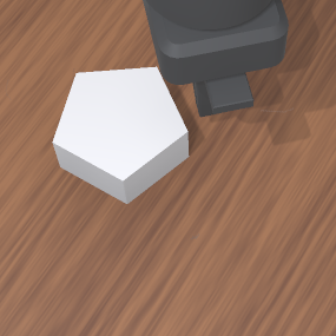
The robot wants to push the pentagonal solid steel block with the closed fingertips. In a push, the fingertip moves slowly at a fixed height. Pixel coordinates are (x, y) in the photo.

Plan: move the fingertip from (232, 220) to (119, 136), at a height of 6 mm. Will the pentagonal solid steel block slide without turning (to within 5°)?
Yes.
